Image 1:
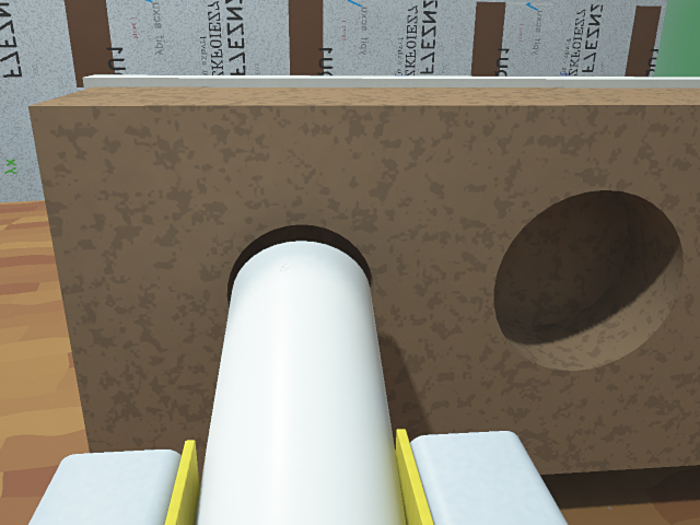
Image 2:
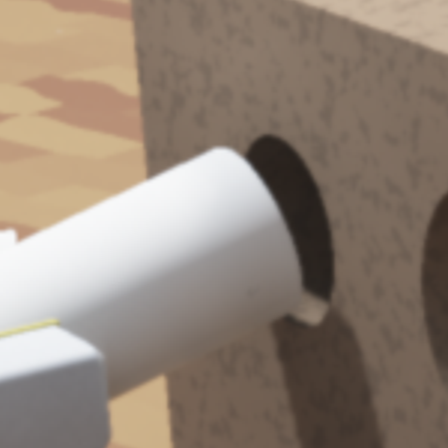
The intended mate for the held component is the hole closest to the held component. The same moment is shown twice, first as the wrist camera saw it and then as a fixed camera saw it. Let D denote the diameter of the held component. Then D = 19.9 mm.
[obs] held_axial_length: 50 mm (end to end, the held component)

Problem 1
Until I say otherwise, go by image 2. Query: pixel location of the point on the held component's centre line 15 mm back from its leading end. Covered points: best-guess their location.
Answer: (139, 287)
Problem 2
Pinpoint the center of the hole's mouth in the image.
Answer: (285, 231)
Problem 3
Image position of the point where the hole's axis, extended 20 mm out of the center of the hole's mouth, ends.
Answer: (126, 269)
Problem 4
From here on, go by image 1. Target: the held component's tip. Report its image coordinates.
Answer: (301, 299)
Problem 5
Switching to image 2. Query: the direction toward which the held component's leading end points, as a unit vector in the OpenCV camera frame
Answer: [0.86, -0.44, 0.28]
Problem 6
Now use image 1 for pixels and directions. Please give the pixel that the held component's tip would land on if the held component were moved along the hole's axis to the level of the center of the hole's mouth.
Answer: (301, 288)
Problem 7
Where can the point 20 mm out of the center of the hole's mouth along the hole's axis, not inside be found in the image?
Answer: (305, 362)
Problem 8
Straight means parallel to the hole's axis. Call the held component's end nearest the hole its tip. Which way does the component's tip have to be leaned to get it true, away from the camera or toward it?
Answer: Away
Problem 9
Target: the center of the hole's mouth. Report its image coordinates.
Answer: (301, 294)
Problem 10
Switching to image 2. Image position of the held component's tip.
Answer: (254, 230)
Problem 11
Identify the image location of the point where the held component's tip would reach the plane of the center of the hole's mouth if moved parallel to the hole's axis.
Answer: (285, 223)
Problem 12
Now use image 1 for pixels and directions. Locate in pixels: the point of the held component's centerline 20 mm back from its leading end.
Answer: (301, 404)
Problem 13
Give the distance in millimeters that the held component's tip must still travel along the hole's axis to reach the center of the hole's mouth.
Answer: 3.9 mm
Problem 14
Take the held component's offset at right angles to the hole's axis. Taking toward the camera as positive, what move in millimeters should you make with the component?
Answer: -0.9 mm
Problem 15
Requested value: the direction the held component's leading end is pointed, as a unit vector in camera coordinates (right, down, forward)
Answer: [-0.06, -0.56, 0.83]
